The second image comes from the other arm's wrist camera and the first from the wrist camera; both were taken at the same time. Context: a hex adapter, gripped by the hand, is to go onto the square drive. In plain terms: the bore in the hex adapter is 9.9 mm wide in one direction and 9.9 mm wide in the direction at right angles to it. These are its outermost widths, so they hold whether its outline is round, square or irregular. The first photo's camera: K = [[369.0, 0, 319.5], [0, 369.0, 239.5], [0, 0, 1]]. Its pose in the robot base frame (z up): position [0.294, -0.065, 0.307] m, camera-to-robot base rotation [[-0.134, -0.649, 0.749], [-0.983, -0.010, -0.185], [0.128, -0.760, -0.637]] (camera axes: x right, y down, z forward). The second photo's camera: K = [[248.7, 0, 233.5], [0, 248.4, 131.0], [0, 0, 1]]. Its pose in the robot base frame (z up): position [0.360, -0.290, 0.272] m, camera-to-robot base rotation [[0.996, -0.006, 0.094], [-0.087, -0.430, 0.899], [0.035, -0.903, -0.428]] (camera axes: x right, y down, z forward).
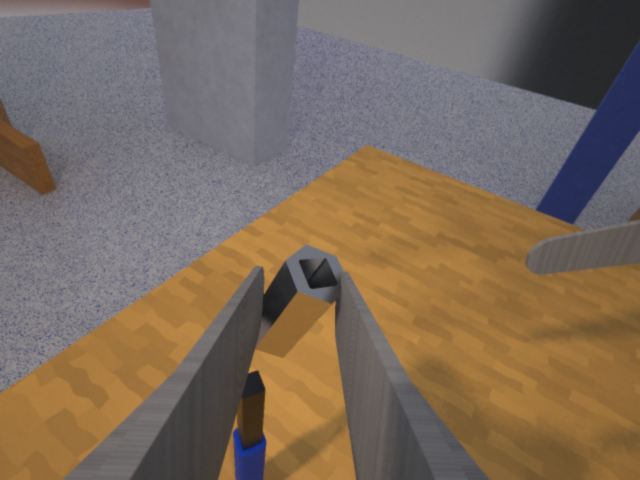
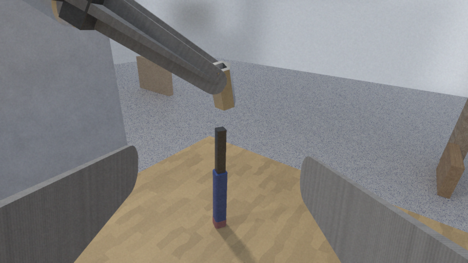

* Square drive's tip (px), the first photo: (250, 384)
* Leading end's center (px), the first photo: (273, 331)
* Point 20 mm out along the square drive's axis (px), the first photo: (251, 355)
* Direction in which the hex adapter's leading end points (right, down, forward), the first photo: [-0.42, 0.61, 0.67]
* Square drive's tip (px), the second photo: (220, 128)
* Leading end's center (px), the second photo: (225, 104)
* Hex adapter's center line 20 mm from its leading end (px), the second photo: (222, 85)
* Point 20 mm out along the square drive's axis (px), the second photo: (220, 110)
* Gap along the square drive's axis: 28.9 mm
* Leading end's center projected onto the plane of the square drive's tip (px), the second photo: (224, 132)
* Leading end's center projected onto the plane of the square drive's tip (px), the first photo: (270, 373)

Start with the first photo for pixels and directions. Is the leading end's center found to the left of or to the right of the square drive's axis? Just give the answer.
Right

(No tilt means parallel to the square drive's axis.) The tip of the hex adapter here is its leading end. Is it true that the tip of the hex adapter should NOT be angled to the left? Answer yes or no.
yes

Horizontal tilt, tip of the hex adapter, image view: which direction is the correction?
Right

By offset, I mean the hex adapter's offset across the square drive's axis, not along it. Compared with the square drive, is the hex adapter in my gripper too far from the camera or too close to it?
It's too far from the camera.

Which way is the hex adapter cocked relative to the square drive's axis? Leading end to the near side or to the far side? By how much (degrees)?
9 degrees to the far side

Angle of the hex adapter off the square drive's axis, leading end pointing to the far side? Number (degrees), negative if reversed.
+9

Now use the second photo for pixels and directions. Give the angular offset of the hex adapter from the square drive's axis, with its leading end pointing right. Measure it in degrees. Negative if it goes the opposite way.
+9

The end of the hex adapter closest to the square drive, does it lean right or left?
It leans right.

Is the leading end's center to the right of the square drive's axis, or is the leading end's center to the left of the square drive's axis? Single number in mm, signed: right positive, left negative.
+4.2

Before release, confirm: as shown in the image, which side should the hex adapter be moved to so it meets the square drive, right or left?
Left
